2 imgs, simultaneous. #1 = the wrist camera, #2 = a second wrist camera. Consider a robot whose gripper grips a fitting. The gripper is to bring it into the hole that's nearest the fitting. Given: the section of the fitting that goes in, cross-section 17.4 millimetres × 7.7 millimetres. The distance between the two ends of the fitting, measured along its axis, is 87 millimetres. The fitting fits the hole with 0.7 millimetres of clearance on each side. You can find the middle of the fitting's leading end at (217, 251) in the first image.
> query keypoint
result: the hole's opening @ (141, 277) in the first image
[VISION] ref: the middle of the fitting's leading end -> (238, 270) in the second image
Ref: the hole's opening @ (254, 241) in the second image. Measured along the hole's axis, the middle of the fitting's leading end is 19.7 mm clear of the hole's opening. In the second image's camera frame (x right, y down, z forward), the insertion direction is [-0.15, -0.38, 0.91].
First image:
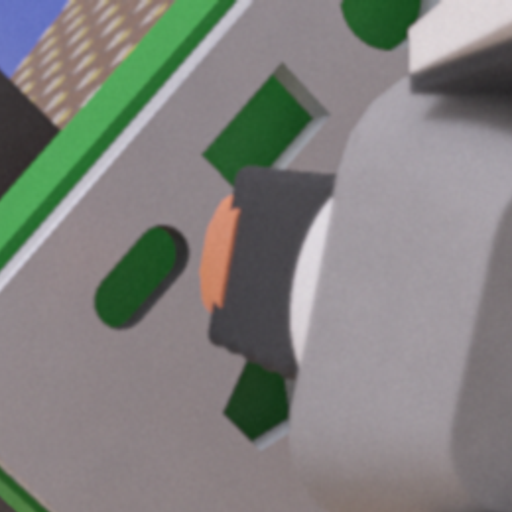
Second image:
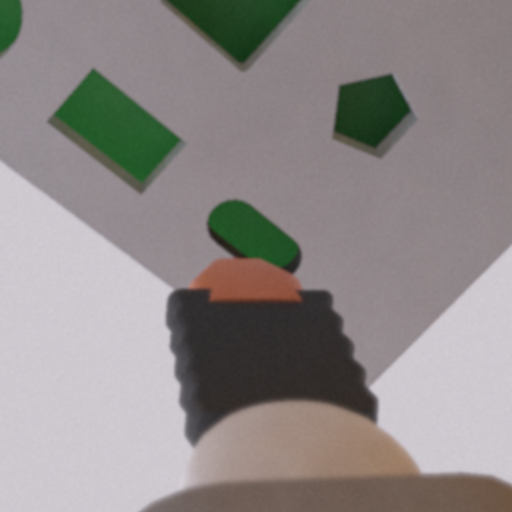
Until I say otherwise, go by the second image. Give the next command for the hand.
Tilt the fitting's rear end 5 degrees to the left and 6 degrees toward the viewer, pivoting on its tip. Turn it 36 degrees clockwise, as seen from its rear end. Move the fitting 3.4 mm to the right and 4.0 mm away from the viewer. Then slide it straight in.
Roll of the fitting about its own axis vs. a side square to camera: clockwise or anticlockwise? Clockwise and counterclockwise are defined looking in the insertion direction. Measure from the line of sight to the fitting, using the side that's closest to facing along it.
Clockwise
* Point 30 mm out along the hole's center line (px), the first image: (224, 280)
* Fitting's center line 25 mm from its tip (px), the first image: (283, 269)
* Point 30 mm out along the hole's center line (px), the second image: (269, 320)
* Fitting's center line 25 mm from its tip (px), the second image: (266, 361)
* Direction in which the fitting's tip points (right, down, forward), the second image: [-0.24, -0.46, 0.86]
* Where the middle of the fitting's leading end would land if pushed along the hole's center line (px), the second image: (232, 223)
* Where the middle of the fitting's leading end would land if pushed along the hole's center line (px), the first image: (163, 252)
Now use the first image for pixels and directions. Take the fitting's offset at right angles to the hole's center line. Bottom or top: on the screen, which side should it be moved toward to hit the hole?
bottom
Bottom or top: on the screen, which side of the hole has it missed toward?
top
